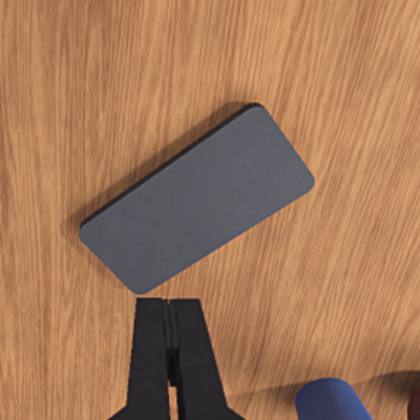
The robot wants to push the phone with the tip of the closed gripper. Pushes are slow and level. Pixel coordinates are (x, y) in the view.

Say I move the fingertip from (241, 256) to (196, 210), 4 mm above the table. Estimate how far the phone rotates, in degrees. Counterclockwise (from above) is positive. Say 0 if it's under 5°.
0
